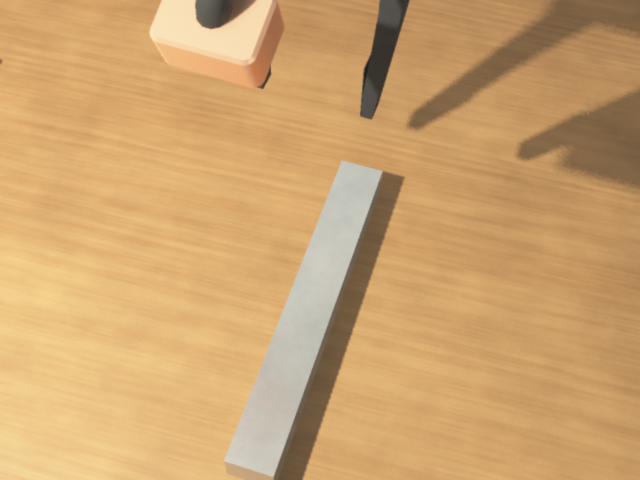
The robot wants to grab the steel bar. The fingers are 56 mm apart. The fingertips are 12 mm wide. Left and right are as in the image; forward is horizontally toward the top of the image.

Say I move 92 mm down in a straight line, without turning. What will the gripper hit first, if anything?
Nothing
